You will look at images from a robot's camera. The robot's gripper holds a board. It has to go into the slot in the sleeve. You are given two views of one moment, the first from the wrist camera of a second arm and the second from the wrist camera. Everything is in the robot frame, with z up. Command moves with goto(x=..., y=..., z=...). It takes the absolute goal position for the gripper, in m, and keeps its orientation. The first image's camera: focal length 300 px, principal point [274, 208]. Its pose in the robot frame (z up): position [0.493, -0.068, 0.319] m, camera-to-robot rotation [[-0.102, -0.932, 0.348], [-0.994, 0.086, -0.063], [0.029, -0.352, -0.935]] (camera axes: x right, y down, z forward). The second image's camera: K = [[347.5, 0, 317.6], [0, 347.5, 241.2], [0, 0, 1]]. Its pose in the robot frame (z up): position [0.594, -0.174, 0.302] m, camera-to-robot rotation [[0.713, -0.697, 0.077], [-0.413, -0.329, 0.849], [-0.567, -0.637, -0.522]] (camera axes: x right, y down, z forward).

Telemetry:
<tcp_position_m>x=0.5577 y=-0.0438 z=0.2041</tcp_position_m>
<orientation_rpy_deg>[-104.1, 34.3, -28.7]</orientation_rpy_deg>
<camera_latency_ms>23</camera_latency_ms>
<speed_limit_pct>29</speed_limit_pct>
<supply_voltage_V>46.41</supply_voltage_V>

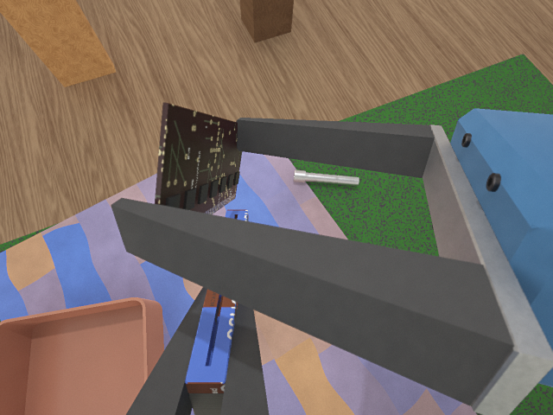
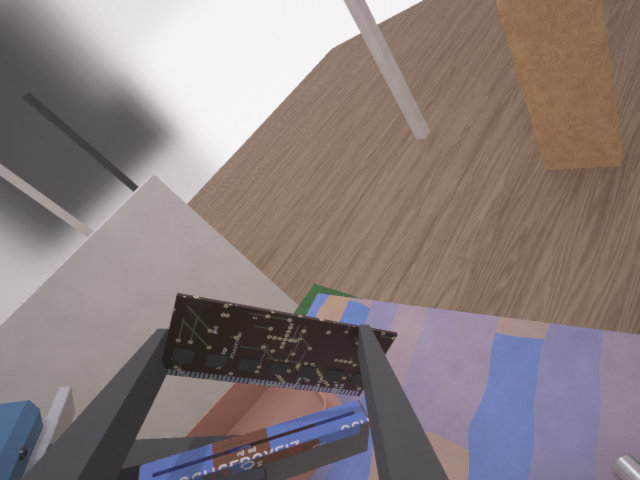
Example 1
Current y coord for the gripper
-0.0438 m
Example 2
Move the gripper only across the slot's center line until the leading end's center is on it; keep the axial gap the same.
goto(x=0.5519, y=-0.0507, z=0.2080)
